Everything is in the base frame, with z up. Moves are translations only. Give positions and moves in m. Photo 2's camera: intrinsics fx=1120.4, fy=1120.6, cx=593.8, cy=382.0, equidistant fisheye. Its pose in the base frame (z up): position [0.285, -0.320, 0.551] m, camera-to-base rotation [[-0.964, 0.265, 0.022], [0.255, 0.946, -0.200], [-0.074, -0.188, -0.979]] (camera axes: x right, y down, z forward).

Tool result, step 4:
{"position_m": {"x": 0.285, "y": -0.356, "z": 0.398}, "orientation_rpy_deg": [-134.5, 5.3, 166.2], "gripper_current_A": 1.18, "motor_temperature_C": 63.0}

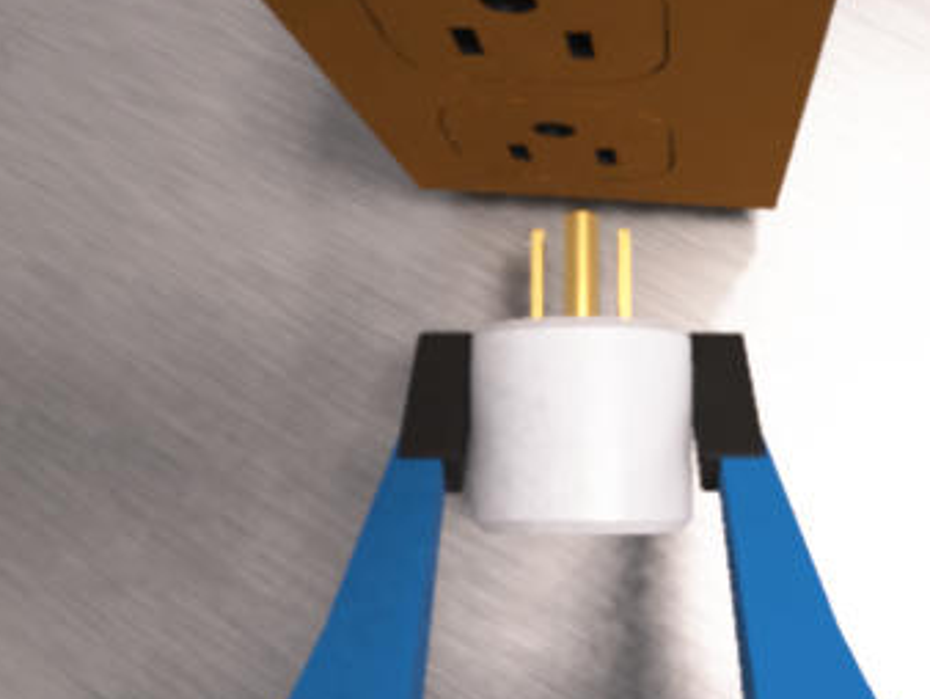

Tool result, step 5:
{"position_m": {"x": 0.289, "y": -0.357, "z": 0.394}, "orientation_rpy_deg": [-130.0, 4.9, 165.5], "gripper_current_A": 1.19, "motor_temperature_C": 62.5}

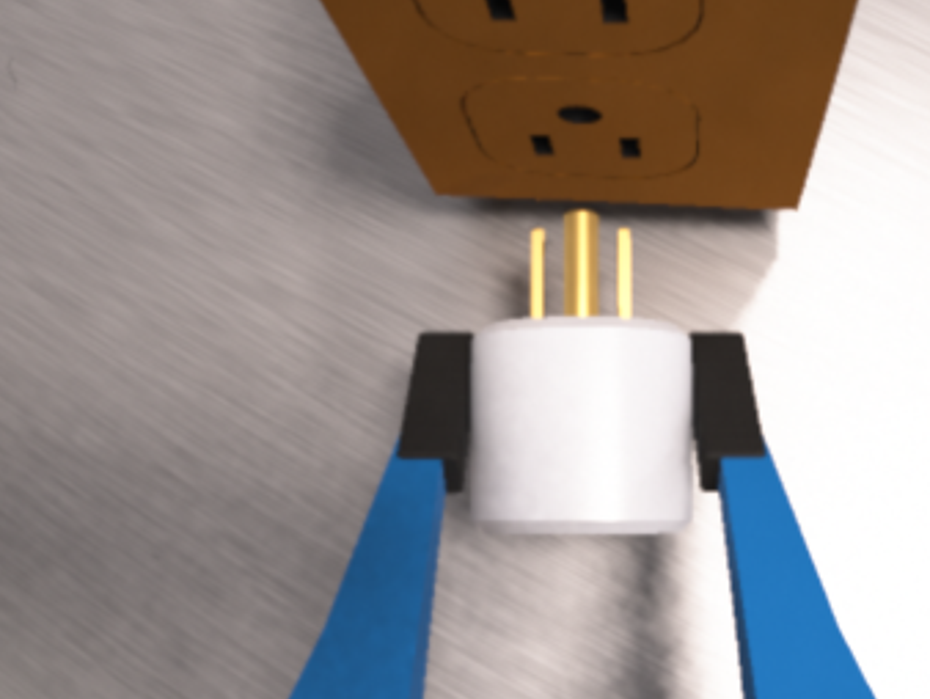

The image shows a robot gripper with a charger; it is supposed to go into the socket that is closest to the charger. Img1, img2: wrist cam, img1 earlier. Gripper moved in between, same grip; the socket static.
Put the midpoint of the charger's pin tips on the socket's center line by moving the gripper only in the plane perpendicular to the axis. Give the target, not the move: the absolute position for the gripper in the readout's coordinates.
{"x": 0.289, "y": -0.357, "z": 0.404}

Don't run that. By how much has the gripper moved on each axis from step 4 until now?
{"x": 0.004, "y": -0.001, "z": -0.004}
